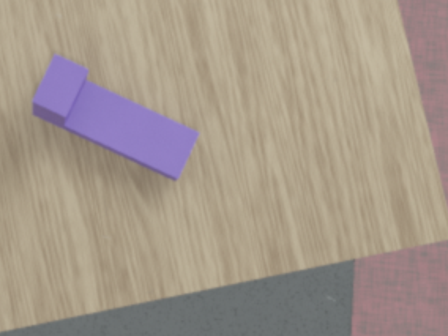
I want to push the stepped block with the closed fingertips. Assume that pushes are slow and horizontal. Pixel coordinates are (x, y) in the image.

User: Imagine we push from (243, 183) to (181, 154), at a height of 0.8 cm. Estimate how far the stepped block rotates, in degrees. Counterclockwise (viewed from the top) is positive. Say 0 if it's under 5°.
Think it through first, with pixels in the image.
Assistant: In the image, it goes mostly left.
The center of mass is at (97, 112).
The push's line passes through the center of mass.
Pushing left, through the center of mass, slides it with almost no turn.
Answer: 0
